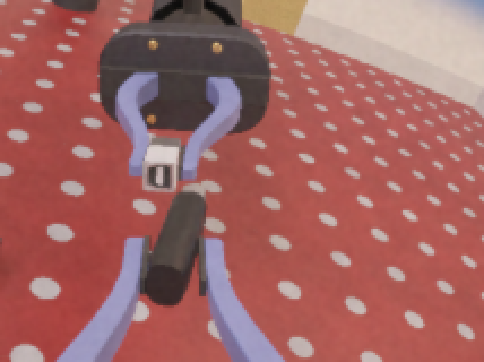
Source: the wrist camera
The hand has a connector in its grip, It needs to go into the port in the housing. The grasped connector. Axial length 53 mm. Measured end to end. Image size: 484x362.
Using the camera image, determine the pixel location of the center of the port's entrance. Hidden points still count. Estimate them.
[159, 176]
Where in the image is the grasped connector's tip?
[194, 194]
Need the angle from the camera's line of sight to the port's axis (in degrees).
26
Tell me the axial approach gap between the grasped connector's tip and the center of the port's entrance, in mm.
11
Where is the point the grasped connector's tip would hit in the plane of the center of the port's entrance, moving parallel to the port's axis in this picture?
[196, 179]
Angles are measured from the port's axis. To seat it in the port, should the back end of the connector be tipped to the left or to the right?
right
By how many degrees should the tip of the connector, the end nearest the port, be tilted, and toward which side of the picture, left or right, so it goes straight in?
5° to the left
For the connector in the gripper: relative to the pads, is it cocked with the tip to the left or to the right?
Right
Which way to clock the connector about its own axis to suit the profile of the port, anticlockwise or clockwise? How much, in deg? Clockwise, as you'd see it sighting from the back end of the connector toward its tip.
1° clockwise
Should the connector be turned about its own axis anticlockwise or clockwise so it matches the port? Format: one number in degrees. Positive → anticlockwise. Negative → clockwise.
-1
